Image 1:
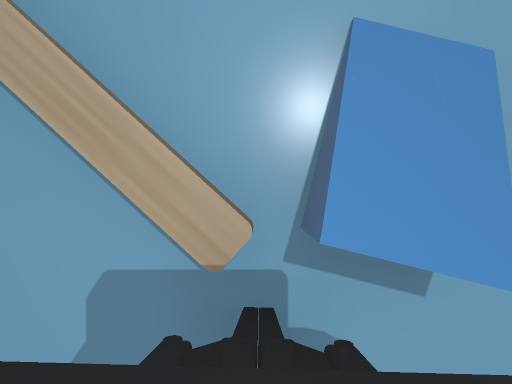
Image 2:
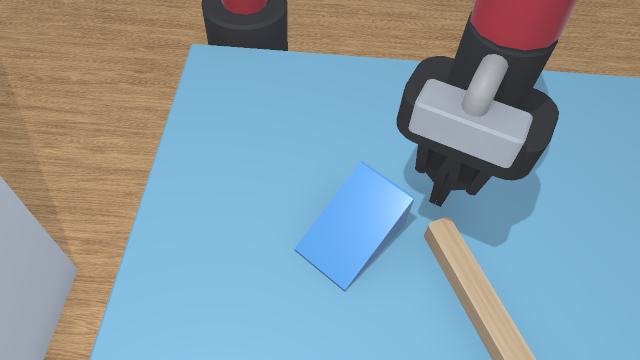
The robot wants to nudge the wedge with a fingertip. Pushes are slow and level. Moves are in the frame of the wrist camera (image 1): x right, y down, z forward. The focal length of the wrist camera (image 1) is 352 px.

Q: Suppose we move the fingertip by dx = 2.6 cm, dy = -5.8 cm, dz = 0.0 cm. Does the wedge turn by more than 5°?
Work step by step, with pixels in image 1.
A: The push goes from (258, 336) to (334, 163).
In image 1, it goes mostly up.
The center of mass is at (402, 167). Projected to the push's height, it's at (392, 169).
The push's line passes left of the center of mass.
Pushing up, left of the center of mass, turns it clockwise.
Answer: Yes.
